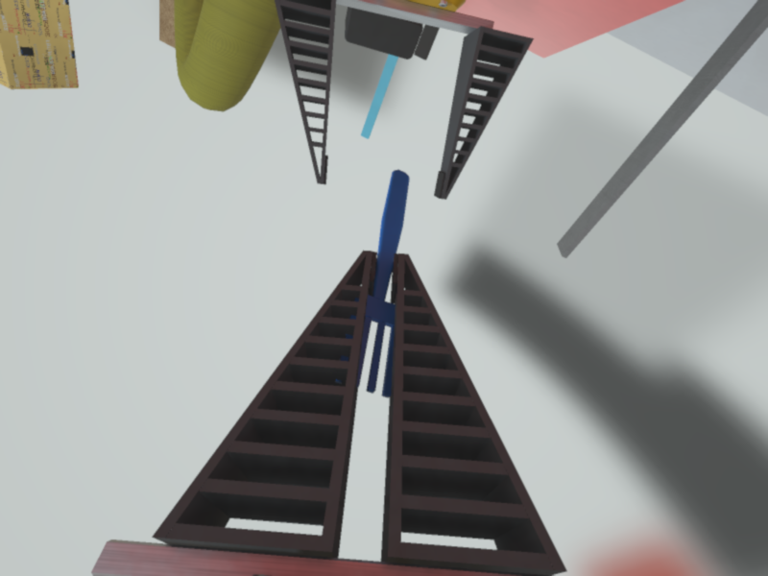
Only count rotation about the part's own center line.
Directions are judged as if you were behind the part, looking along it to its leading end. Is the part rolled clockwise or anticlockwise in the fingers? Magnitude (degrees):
Clockwise, 18°
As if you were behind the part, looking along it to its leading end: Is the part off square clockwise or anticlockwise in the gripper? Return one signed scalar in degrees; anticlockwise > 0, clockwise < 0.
-18
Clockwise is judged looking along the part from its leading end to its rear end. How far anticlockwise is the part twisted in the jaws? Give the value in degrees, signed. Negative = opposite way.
18
